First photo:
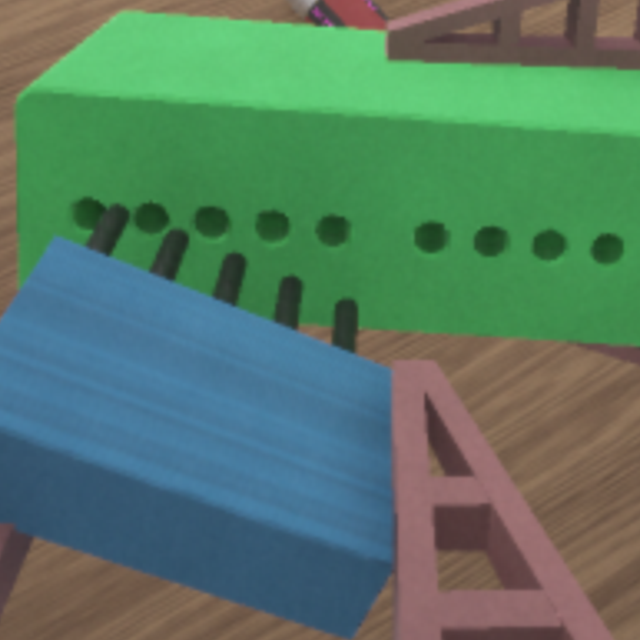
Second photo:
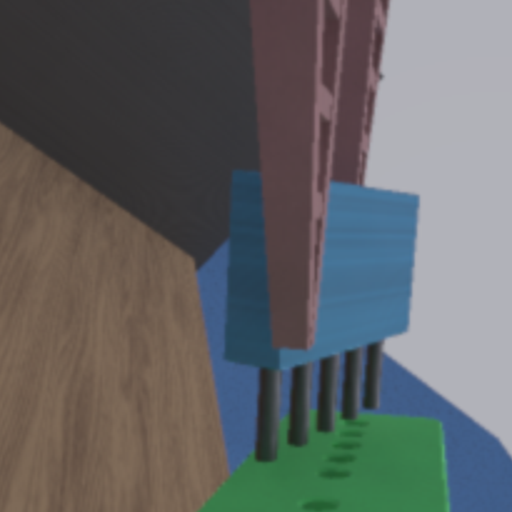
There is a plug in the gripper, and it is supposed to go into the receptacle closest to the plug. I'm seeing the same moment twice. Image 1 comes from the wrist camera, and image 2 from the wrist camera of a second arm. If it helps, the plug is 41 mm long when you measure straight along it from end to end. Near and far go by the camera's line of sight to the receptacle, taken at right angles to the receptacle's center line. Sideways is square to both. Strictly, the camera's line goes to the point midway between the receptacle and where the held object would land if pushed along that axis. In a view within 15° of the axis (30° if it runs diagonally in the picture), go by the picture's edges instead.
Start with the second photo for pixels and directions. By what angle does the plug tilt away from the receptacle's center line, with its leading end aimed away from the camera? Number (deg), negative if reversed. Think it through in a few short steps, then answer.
If it were straight, the plug would be seen about 75° from end-on
It's seen about 71° from end-on
Its rear end leans 75 - 71 = 4° nearer to the camera, so its leading end points further from the camera
Answer: +4
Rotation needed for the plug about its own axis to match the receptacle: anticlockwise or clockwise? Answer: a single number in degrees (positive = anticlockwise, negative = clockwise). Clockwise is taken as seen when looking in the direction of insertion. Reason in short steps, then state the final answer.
Across its leading end, its midline runs from (317, 428) to (333, 431)
Matched to the receptacle, that would run from (315, 429) to (334, 430)
So it's rolled about 23° clockwise
Answer: +23
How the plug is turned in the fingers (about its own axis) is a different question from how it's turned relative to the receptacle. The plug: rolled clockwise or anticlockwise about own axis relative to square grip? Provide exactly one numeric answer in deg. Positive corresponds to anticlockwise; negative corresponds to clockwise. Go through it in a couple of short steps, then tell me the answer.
Across its leading end, its midline runs from (317, 428) to (333, 431)
Square in the fingers, that would run from (315, 429) to (334, 430)
So it's rolled about 23° clockwise
Answer: -23
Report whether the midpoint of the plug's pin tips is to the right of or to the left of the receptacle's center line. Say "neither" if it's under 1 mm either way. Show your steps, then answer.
Leading end at (325, 429), receptacle at (345, 444)
Gap along the axis ≈ 3.4 mm
Pushed straight in, it lands at (323, 449)
Its miss has a component of 21.6 px to the left
Scale that way ≈ 5.95 px/mm
Offset = 21.6 / 5.95 = 3.6 mm
Answer: Left
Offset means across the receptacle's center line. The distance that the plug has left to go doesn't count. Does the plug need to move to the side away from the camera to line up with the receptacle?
Yes
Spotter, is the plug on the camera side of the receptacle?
Yes
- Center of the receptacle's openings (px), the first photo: (211, 224)
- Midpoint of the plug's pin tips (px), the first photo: (234, 263)
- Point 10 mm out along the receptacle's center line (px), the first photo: (189, 267)
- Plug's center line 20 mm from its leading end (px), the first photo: (205, 367)
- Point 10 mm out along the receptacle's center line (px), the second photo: (350, 388)
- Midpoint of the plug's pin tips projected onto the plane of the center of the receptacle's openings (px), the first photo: (240, 248)
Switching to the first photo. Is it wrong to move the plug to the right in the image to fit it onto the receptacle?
Yes
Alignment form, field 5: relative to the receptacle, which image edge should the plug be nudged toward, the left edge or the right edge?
Left edge
